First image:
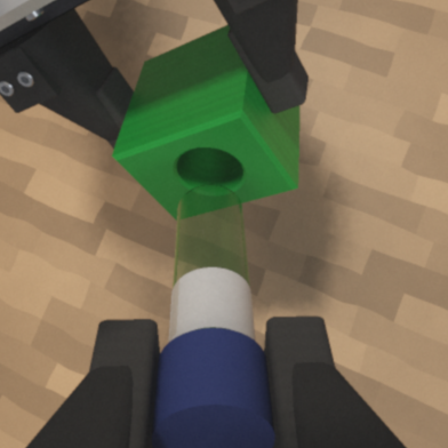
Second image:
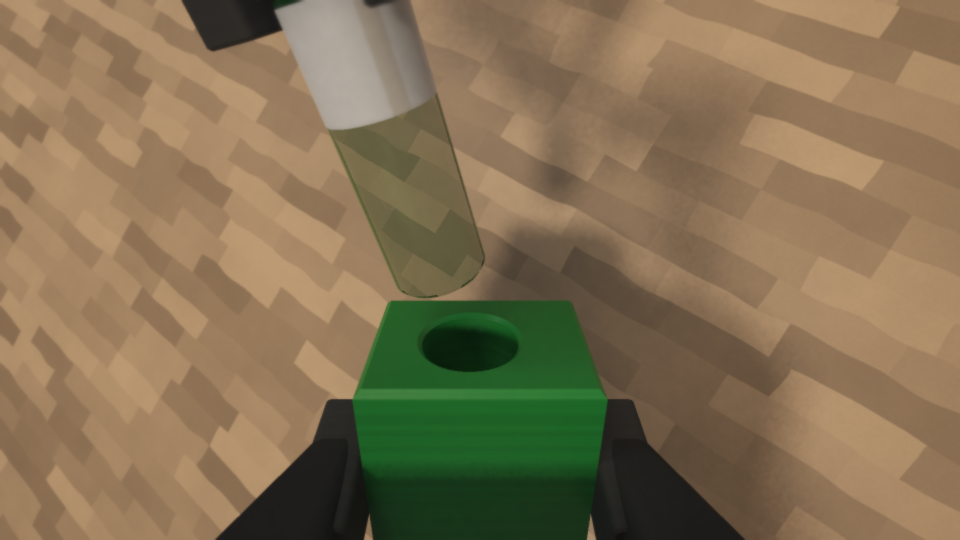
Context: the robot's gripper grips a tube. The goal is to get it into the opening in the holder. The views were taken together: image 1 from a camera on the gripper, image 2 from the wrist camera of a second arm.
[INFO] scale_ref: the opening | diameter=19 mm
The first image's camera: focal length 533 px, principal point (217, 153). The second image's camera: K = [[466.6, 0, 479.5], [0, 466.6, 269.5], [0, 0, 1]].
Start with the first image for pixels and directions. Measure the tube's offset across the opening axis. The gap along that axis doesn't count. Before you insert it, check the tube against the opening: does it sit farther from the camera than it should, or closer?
Closer
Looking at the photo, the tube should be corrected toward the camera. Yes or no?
No
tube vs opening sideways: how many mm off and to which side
1.8 mm, right
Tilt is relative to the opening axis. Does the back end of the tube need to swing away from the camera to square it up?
Yes
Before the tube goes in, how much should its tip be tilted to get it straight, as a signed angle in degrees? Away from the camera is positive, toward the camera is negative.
-16°
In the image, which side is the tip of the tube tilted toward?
Left
